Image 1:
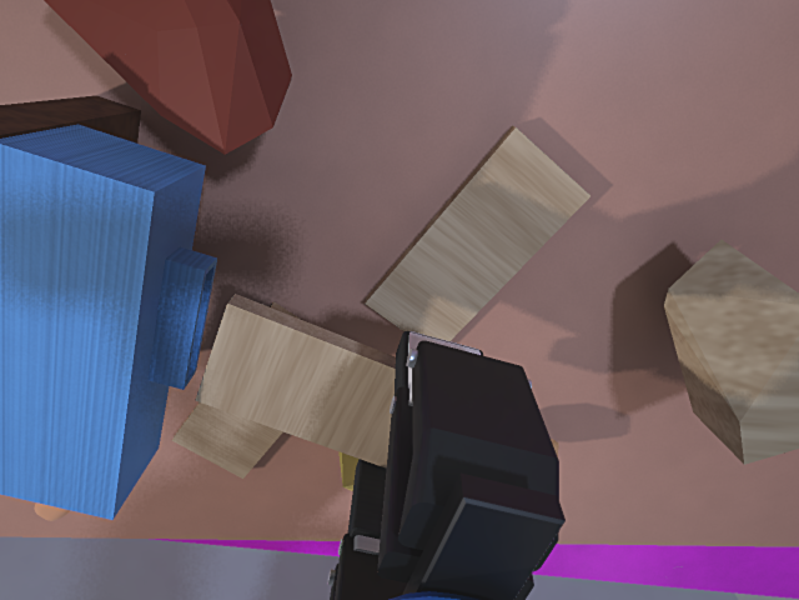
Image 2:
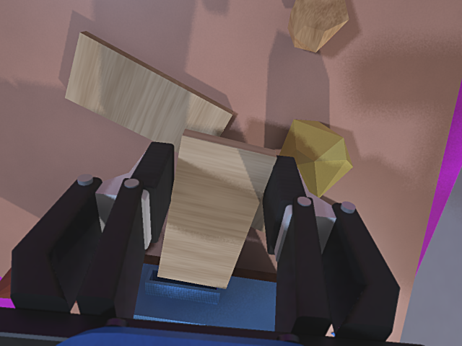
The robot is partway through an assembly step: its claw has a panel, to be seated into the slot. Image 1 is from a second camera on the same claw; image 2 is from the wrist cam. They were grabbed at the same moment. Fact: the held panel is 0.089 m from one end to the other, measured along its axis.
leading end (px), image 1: (214, 348)
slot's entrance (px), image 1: (200, 325)
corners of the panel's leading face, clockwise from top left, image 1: (234, 293), (202, 388), (194, 400), (227, 303)
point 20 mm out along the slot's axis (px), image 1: (262, 343)
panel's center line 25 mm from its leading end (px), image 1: (289, 376)
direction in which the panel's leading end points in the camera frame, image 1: [-0.91, -0.38, -0.17]
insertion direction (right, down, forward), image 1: [-0.95, -0.29, -0.13]
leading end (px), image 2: (192, 278)
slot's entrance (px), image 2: (184, 279)
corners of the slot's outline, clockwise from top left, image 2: (152, 269), (218, 279), (217, 289), (149, 280)
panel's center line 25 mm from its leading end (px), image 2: (201, 248)
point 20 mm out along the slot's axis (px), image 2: (186, 256)
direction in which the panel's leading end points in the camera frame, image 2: [-0.24, 0.81, 0.53]
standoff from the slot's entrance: 6.2 mm
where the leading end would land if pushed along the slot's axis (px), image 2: (192, 285)
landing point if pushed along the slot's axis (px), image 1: (194, 343)

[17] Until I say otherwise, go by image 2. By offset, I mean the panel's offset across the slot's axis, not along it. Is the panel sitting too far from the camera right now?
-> No

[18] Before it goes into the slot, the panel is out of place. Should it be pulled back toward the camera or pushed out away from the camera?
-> Pushed out

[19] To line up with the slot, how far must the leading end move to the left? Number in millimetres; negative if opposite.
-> 4.7

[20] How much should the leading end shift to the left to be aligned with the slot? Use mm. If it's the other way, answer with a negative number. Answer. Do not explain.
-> 4.7

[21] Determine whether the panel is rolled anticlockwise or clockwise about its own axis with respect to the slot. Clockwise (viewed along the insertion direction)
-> anticlockwise

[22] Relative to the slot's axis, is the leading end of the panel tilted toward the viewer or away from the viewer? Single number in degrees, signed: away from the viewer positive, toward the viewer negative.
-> 1

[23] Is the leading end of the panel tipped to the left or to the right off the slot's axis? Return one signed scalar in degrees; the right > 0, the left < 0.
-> -6

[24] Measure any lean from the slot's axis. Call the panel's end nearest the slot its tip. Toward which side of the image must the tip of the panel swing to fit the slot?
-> Right

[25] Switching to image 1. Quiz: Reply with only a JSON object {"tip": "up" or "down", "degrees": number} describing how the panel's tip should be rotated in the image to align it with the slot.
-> {"tip": "down", "degrees": 5}

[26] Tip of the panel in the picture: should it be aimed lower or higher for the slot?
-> lower
